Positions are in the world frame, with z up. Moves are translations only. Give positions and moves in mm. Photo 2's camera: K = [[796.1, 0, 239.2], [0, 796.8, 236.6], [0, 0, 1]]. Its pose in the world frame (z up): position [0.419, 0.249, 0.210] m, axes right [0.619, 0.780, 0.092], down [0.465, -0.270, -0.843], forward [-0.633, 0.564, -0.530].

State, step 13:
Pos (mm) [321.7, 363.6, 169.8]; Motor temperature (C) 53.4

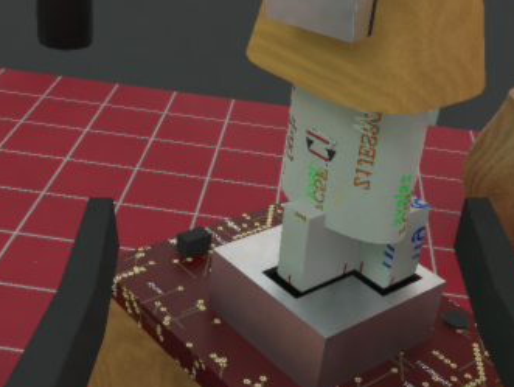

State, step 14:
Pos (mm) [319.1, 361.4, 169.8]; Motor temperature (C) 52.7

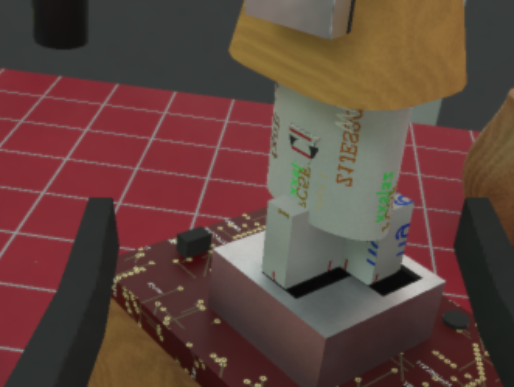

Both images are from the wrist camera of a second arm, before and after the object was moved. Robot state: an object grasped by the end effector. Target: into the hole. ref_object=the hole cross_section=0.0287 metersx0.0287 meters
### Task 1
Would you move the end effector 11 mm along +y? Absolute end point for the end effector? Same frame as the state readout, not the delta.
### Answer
[319.1, 372.4, 169.8]
